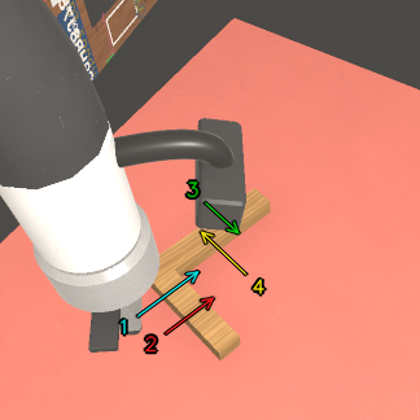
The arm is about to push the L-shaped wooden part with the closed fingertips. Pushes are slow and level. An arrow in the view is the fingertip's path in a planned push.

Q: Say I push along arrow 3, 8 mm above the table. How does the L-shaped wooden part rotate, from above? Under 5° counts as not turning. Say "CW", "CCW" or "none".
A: CW
